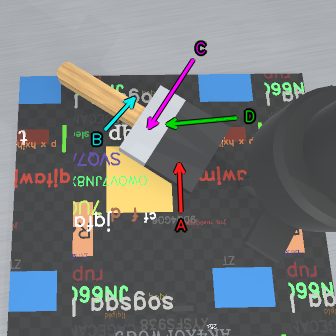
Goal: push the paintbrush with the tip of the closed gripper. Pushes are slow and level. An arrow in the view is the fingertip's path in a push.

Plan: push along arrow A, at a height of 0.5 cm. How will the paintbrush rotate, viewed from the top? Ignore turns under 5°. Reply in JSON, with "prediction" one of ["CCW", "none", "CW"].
{"prediction": "CCW"}
